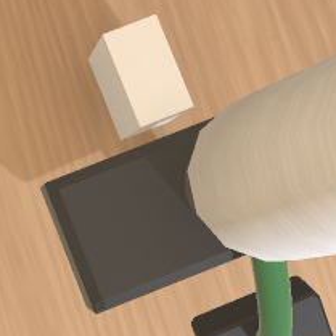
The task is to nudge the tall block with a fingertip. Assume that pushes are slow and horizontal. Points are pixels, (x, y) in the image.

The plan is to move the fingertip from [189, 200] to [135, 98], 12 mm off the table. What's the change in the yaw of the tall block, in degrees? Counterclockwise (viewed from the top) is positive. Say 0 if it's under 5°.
0

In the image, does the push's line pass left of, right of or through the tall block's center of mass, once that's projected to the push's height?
Through it

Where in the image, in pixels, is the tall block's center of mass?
[137, 81]

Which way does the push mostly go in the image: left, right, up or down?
up
